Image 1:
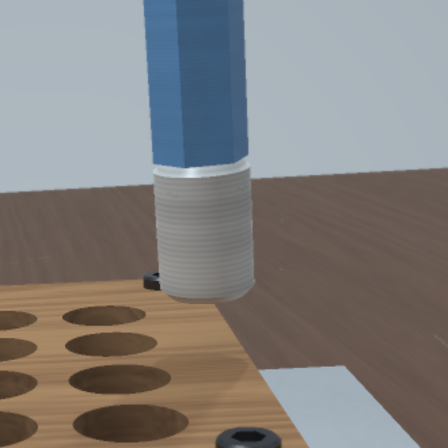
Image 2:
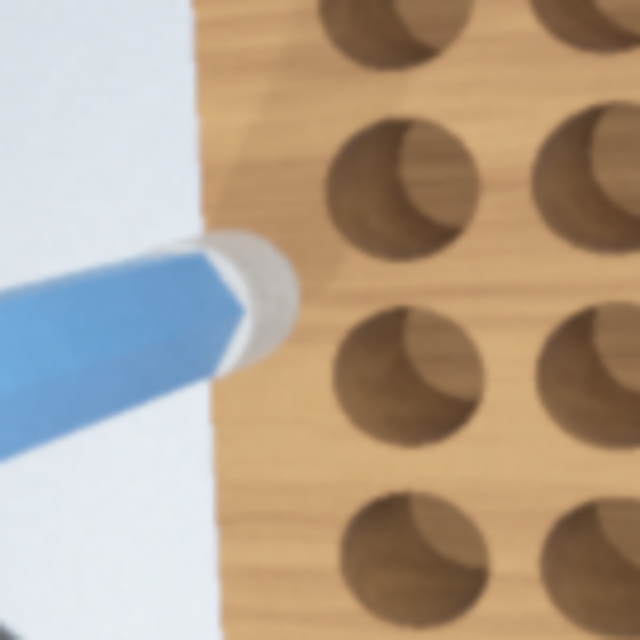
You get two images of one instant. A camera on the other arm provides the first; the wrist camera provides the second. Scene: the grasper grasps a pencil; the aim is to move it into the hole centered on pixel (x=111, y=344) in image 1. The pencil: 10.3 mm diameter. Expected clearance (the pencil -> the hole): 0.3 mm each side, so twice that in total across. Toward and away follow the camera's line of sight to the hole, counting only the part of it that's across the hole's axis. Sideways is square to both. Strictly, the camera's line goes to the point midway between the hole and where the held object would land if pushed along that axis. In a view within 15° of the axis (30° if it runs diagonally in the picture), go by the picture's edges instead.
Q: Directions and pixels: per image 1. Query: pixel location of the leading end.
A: (207,293)

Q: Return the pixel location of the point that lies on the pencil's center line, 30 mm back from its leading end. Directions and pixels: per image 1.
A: (194,13)

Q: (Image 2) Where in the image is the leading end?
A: (231,297)

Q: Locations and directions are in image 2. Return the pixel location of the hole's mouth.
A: (407,377)

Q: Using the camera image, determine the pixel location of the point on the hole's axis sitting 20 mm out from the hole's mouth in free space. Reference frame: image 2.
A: (330,426)

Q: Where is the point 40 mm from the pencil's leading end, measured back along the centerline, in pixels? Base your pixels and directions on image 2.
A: (50,355)

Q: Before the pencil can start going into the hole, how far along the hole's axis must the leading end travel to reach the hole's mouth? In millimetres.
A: 7 mm

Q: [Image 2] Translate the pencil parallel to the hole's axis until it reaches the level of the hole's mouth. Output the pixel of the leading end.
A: (261,284)

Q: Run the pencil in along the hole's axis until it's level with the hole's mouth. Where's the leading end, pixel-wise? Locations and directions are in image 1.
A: (208,356)

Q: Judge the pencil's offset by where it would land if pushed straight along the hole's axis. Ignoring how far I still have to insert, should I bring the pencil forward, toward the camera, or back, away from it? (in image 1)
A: I should bring it back.

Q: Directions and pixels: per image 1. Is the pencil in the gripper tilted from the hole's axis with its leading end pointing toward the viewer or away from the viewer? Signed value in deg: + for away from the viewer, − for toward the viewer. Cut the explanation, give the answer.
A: 3.2

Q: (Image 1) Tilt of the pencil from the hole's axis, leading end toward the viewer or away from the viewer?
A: away

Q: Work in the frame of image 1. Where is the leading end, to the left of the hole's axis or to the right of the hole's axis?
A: right

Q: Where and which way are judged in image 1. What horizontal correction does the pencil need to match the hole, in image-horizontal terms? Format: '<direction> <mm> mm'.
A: left 11 mm

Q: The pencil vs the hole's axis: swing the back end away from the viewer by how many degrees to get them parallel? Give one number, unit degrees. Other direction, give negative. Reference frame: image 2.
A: 3.5

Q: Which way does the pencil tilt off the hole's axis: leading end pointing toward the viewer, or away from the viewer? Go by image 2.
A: away
